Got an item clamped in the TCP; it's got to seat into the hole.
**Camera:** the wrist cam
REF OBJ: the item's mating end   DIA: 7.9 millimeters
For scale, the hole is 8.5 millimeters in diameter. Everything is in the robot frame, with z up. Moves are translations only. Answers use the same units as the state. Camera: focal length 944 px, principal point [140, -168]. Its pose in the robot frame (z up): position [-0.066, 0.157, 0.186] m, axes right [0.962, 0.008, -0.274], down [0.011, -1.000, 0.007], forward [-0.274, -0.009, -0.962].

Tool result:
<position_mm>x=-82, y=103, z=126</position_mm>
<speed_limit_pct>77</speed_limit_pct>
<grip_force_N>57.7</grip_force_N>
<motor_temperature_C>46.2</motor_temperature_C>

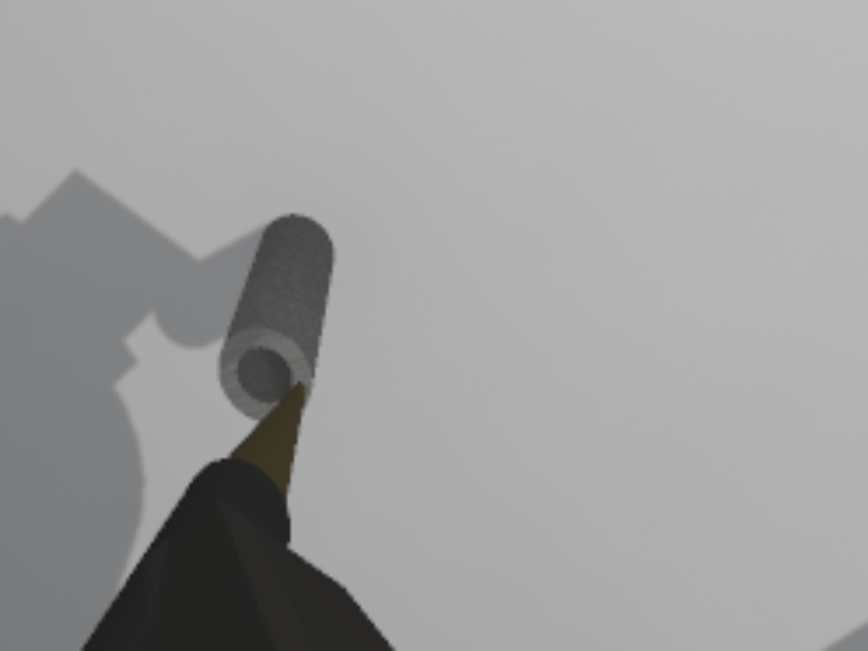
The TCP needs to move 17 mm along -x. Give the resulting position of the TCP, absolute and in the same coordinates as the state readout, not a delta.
x=-99, y=103, z=126

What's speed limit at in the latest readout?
77%
